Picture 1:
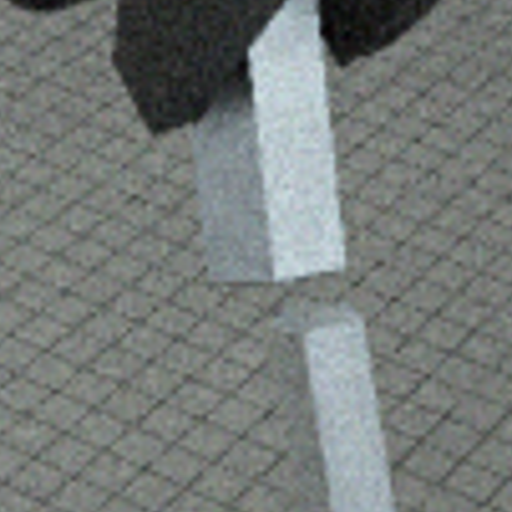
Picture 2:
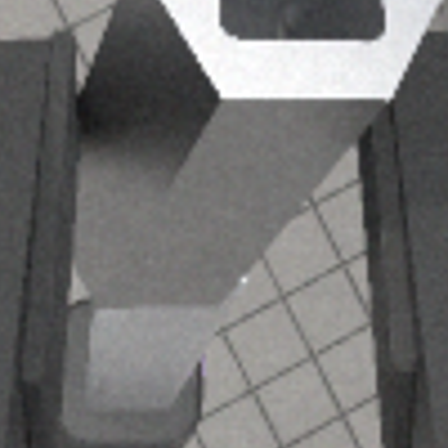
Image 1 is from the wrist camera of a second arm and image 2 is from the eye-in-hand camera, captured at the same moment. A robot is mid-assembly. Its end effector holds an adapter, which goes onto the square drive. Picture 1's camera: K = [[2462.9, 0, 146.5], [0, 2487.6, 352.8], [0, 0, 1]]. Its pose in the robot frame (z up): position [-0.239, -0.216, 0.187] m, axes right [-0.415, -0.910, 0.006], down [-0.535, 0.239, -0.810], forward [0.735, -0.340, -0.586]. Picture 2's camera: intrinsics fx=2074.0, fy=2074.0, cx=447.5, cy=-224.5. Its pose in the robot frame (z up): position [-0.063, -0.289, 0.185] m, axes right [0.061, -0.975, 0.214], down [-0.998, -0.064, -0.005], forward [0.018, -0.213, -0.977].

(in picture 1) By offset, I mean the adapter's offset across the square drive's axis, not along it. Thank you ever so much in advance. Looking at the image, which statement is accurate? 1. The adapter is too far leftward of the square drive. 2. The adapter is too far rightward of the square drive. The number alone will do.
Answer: 1
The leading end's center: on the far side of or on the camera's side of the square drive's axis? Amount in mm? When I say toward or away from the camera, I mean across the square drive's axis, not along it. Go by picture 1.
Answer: camera's side, 1.1 mm
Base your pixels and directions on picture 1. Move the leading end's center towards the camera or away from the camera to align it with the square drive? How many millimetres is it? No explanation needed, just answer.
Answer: away, 1.1 mm
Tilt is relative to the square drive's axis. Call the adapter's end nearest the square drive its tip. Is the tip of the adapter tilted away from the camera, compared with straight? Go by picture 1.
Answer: No
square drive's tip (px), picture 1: [314, 307]
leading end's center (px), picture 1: [279, 271]
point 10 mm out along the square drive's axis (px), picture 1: [295, 192]
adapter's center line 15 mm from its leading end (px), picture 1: [258, 94]
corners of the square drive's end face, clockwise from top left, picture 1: [274, 310], [327, 296], [354, 303], [300, 318]
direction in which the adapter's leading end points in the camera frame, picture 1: [0.12, 0.98, 0.18]
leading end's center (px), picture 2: [156, 203]
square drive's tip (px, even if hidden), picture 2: [197, 222]
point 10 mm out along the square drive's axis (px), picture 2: [218, 175]
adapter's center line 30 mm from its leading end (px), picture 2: [265, 19]
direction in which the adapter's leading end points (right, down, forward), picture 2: [-0.28, 0.44, 0.85]
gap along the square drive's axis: 3.7 mm
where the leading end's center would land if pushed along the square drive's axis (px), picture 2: [150, 220]
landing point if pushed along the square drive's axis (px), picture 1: [286, 314]
